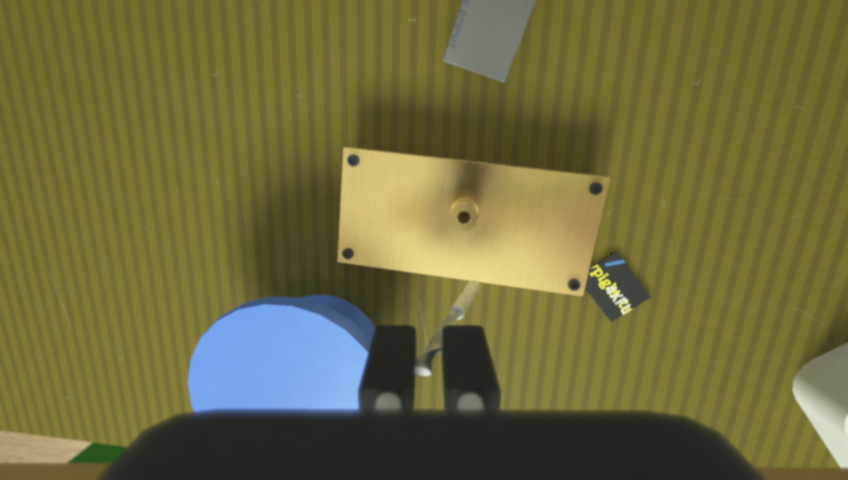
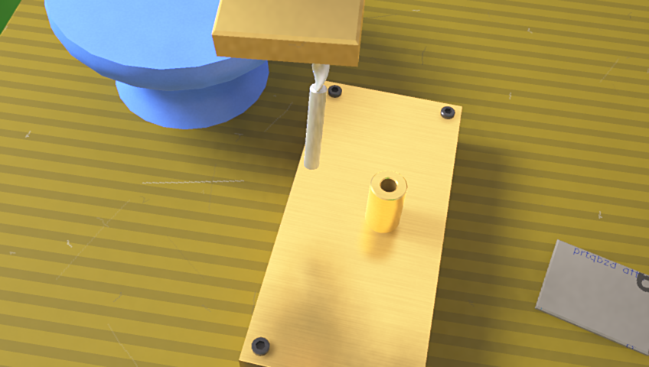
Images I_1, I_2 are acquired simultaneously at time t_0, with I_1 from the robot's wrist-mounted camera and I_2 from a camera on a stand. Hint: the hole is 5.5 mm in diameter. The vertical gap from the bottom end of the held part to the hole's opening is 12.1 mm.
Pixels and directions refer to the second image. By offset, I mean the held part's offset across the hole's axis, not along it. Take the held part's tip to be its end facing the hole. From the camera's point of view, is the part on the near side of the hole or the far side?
The near side.
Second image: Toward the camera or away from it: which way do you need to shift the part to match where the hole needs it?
Away
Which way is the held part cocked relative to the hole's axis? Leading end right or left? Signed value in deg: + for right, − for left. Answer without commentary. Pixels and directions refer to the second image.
-1
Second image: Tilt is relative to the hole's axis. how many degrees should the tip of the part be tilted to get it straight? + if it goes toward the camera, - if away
-12°
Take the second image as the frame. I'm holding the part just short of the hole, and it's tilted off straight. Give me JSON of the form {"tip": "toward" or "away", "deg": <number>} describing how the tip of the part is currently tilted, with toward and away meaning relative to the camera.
{"tip": "toward", "deg": 12}
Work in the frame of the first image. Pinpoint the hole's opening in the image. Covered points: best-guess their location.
(463, 217)
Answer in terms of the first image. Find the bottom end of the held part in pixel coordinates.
(473, 285)
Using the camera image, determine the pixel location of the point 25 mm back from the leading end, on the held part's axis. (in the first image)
(460, 307)
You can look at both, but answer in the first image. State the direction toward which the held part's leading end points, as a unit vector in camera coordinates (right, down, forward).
[0.31, -0.21, 0.93]
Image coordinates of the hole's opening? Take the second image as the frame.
(388, 184)
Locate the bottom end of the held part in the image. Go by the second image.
(311, 165)
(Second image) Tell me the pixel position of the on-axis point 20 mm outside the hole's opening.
(396, 147)
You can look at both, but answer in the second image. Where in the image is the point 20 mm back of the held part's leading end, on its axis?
(316, 115)
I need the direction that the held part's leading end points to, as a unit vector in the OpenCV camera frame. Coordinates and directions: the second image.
[-0.08, 0.72, 0.69]
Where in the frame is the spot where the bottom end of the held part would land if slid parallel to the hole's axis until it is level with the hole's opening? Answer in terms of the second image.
(310, 187)
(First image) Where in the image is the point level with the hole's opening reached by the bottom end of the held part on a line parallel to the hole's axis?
(473, 275)
